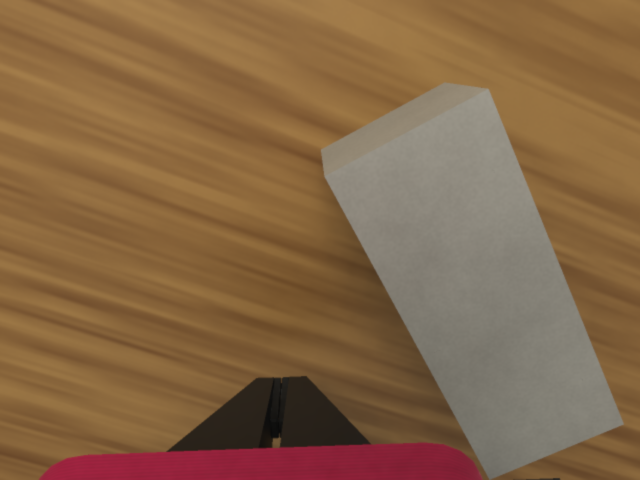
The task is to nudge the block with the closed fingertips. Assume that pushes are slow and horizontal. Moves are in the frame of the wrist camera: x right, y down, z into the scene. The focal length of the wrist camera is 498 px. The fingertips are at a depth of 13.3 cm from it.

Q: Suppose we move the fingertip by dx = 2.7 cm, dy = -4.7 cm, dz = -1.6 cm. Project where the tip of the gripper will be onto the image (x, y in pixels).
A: (390, 206)

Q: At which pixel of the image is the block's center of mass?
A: (467, 282)

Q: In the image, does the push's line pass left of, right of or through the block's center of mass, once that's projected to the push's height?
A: Left of it

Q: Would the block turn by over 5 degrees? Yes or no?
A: Yes
